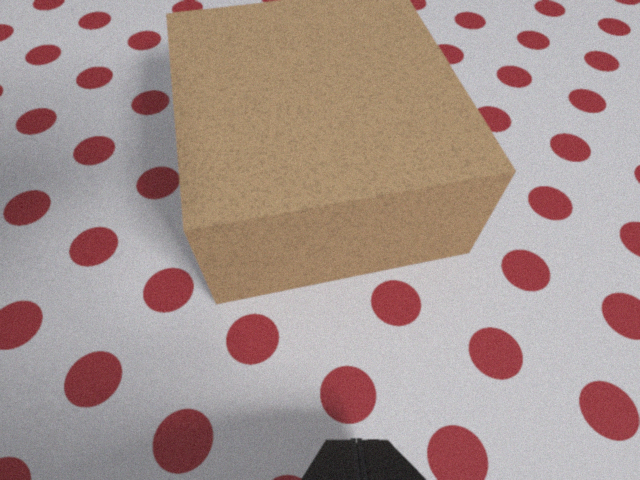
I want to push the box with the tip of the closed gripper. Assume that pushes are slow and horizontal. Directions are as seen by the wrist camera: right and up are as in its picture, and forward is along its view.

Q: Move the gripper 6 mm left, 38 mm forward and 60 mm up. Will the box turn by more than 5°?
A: No.

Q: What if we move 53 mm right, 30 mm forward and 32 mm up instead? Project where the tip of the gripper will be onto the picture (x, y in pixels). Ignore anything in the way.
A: (521, 296)

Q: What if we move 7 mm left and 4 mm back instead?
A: (325, 456)

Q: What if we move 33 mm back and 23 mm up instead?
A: (371, 401)
